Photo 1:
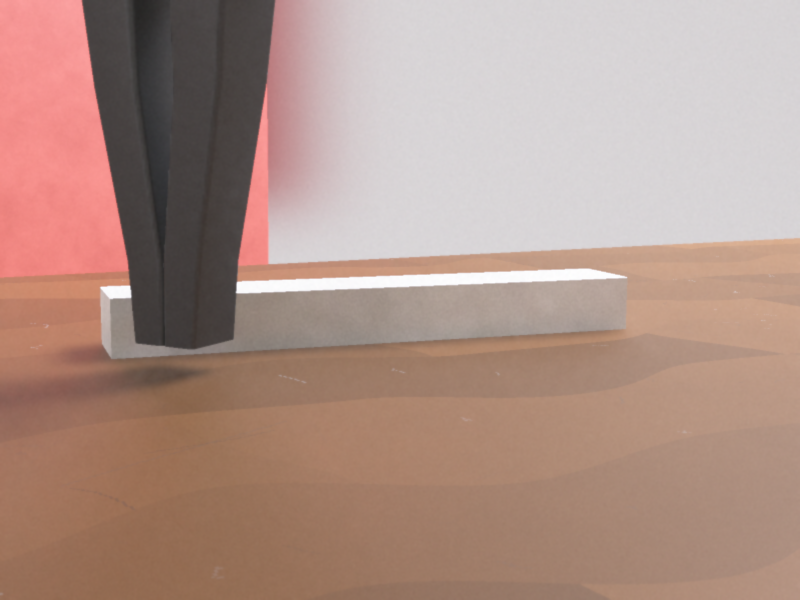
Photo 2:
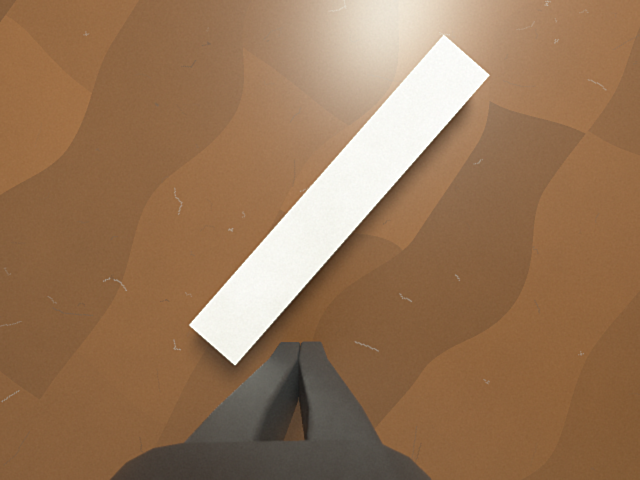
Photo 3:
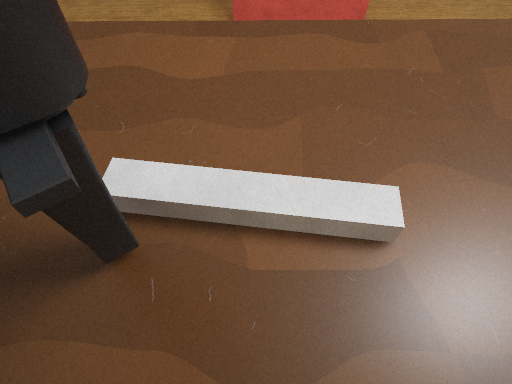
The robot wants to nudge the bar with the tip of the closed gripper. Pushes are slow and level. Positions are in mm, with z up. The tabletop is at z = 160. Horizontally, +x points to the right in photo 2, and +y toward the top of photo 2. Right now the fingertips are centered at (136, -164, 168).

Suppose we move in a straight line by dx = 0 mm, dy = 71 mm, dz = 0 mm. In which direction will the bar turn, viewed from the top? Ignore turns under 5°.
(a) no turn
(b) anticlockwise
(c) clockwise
c

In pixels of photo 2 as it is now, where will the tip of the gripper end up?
(301, 199)

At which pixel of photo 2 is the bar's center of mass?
(338, 202)

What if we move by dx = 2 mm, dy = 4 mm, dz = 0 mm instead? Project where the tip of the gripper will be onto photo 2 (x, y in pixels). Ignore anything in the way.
(305, 352)

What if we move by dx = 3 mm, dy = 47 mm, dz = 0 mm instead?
(308, 253)

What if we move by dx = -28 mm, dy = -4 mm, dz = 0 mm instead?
(236, 370)

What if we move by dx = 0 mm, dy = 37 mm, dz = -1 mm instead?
(301, 275)

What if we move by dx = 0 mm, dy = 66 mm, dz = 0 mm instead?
(300, 209)

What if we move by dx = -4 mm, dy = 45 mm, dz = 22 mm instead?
(287, 260)
